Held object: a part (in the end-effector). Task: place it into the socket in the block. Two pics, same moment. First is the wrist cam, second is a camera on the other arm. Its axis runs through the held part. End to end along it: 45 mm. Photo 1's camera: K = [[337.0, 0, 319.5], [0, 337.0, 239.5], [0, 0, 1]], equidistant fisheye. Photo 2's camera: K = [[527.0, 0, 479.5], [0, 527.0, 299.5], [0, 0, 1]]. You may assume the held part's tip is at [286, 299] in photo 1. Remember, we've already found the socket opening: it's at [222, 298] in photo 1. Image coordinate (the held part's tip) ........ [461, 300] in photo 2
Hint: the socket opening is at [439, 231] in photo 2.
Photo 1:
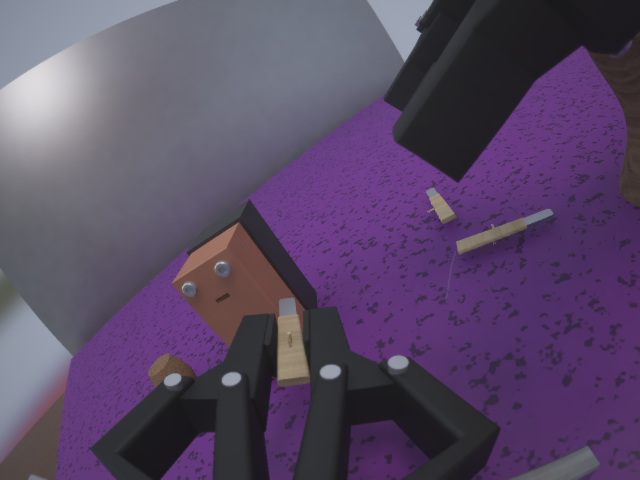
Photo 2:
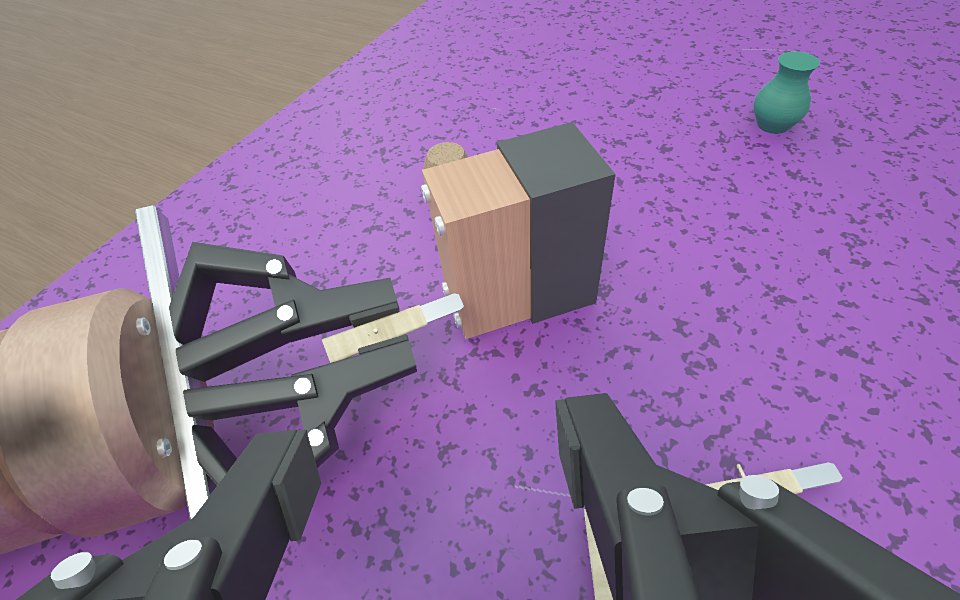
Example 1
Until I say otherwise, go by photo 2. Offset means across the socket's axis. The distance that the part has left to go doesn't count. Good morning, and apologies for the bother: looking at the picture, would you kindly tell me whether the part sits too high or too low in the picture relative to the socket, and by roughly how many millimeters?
Too low, by 24 mm

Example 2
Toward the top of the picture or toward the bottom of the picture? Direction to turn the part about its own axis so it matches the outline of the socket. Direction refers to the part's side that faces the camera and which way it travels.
Up

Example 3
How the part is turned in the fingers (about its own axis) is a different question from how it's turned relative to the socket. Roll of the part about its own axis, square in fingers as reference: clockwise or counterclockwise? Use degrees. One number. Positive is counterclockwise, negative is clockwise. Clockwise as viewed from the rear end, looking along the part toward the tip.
-2

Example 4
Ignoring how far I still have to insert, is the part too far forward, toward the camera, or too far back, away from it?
It's too far forward.

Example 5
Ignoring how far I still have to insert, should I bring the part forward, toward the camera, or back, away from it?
I should bring it back.

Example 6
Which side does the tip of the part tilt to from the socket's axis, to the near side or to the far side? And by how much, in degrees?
Far side, 6 degrees
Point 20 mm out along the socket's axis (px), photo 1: [211, 330]
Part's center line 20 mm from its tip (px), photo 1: [289, 328]
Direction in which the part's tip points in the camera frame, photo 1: [-0.13, -0.31, 0.94]
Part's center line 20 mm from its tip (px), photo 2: [403, 322]
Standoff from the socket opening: 0 mm
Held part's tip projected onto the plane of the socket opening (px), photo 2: [462, 300]
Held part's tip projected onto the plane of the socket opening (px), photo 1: [286, 298]
